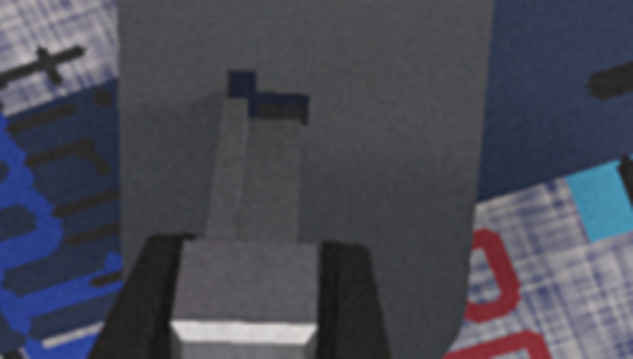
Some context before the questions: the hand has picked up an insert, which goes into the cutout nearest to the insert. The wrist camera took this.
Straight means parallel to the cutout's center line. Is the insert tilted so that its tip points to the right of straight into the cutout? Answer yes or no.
no
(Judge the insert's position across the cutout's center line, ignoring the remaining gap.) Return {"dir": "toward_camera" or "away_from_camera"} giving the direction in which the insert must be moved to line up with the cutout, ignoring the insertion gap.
{"dir": "toward_camera"}
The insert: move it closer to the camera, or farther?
Closer
